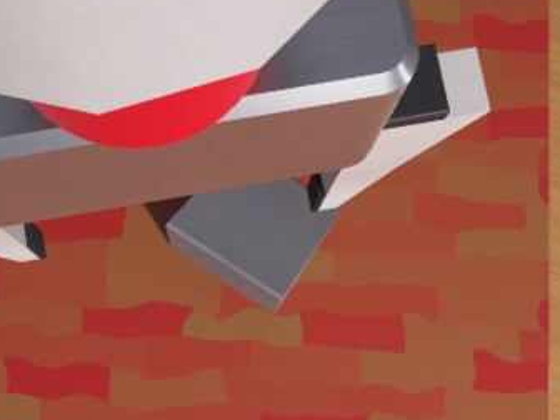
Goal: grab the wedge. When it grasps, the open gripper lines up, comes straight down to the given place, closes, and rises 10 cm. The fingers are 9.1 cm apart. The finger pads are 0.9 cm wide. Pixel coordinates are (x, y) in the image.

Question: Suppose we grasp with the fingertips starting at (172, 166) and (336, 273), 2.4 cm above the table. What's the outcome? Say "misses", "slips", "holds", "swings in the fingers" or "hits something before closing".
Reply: holds
